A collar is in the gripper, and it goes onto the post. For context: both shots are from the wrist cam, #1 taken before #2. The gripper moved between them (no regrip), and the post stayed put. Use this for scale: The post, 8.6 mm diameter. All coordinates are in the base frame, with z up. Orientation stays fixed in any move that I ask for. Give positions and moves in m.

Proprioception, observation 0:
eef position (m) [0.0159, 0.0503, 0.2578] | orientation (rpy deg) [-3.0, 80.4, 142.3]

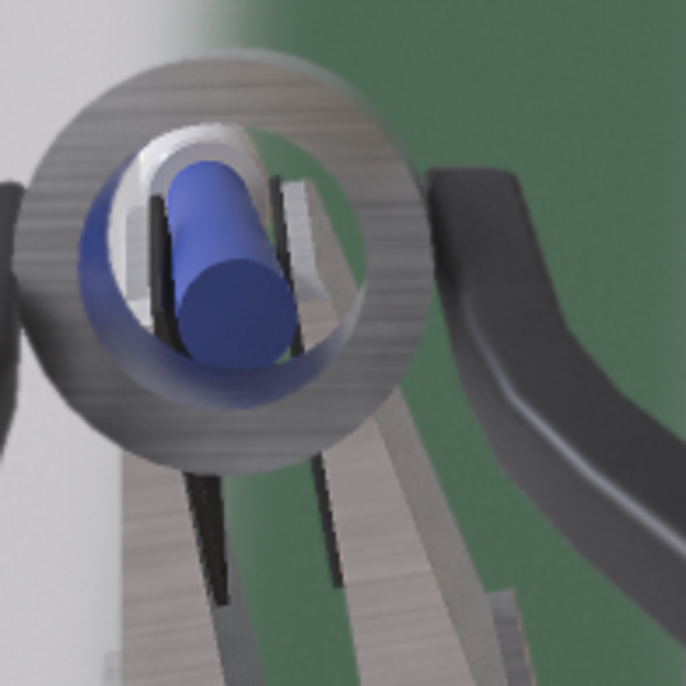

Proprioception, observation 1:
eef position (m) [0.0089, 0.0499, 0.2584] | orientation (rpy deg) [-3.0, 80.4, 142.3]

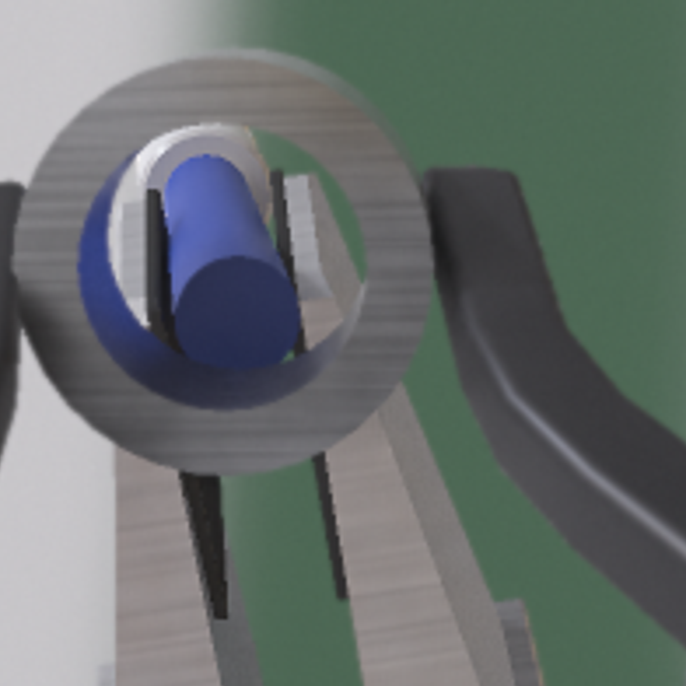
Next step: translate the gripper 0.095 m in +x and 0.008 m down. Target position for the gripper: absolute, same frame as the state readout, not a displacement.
[0.1039, 0.0499, 0.2504]
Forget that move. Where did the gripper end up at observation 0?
[0.0159, 0.0503, 0.2578]
